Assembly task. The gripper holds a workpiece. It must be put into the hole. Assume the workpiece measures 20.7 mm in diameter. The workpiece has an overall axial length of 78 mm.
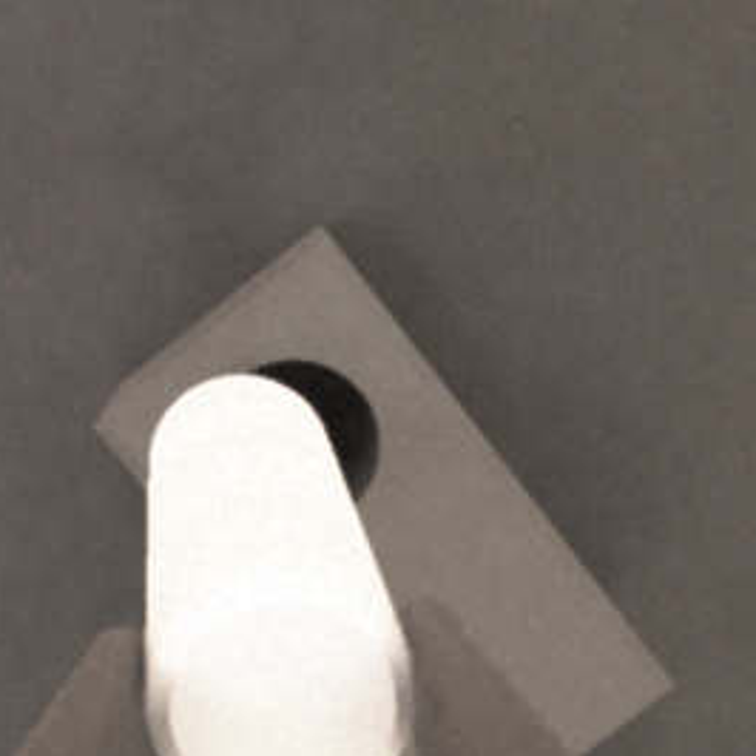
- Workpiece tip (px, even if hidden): (240, 460)
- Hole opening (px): (294, 445)
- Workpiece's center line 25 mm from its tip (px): (250, 519)
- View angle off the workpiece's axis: 14°
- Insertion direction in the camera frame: [-0.05, -0.24, 0.97]
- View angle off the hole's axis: 9°
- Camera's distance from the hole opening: 21.8 cm
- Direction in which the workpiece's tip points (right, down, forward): [-0.11, -0.32, 0.94]
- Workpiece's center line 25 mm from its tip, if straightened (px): (235, 499)
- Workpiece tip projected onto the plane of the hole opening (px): (241, 448)

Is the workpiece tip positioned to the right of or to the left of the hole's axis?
Left

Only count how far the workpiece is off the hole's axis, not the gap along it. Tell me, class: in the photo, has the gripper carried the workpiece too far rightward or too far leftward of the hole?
It has carried it too far leftward.

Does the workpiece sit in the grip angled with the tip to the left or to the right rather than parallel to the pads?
Left

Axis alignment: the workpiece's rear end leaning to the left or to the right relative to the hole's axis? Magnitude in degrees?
3° right

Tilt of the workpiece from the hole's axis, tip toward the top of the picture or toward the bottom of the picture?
Up

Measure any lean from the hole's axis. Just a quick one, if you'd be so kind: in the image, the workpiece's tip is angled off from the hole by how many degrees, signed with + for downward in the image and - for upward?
-5°
